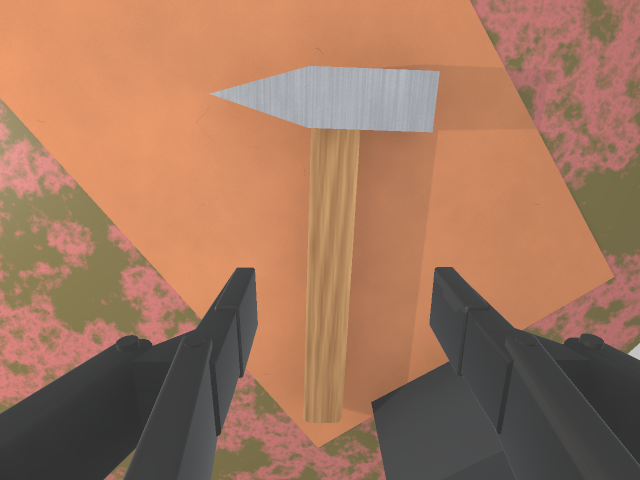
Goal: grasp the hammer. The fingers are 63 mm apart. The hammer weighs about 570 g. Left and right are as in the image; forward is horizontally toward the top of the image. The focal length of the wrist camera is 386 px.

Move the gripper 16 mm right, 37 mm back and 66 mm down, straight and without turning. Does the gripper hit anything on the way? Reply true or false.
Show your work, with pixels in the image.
Path of the gripper's tip: (344, 297) to (363, 305)
Height above the table: 98 mm to 32 mm
Nothing is in the way.
Answer: false

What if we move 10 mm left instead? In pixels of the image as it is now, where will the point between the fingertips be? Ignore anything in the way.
(317, 297)

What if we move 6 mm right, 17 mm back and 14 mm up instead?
(364, 361)

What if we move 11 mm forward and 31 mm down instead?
(339, 242)

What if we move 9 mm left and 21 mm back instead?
(319, 348)

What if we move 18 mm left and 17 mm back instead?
(294, 339)

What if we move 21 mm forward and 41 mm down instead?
(338, 213)

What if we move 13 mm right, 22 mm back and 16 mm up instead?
(383, 375)

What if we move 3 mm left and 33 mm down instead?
(331, 264)
